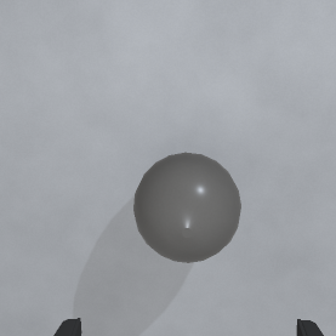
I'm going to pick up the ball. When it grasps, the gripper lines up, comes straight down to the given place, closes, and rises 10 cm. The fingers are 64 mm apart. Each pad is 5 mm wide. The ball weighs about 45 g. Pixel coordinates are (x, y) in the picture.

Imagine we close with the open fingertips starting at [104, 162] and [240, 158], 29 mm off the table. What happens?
A finger catches its edge, and pushes it aside.
